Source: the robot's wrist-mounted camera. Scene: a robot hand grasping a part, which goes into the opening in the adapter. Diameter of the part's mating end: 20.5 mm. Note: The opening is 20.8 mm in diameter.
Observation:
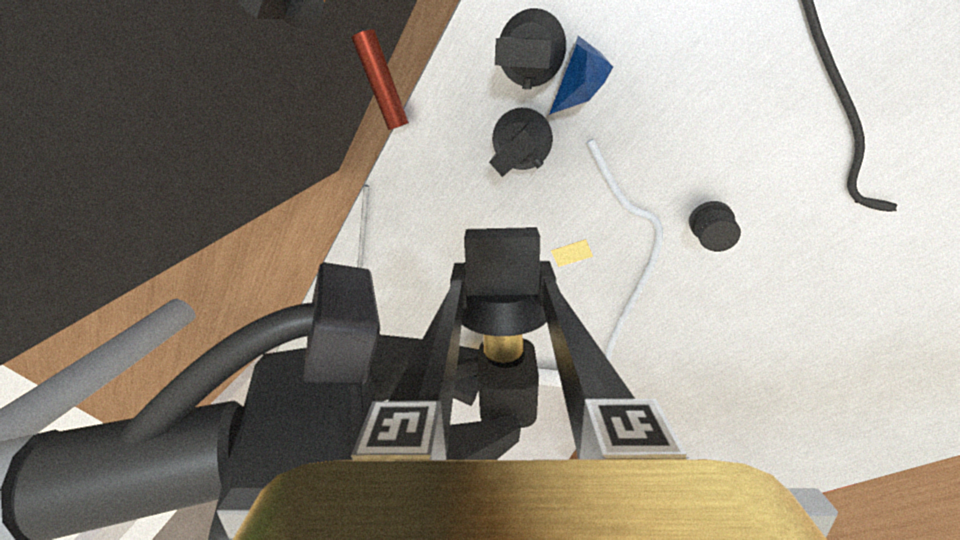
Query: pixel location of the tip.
x=503, y=351
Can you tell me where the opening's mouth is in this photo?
x=505, y=354
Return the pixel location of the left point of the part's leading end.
x=485, y=351
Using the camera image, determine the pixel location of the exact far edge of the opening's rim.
x=505, y=342
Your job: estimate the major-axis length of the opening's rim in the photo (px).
39 px
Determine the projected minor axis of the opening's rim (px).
26 px
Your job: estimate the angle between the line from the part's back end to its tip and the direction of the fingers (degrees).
90 degrees
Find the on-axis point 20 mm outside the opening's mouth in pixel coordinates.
x=505, y=324
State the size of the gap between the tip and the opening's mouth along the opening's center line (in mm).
1.1 mm
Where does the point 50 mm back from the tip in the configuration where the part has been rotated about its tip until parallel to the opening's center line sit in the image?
x=502, y=269
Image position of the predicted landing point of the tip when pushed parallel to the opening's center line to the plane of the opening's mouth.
x=503, y=352
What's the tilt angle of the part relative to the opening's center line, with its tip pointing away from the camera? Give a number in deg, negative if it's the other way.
-5
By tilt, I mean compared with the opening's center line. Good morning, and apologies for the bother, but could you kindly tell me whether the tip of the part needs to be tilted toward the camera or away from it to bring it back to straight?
Away
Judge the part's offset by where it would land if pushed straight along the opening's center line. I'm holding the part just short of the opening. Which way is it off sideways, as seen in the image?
Left.
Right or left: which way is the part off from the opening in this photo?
It's off to the left.
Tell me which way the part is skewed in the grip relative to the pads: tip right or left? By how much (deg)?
0 degrees
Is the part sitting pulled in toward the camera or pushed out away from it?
Pushed out away from the camera, 1.6 mm.
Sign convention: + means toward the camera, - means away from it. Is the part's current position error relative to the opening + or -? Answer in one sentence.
The error is -.
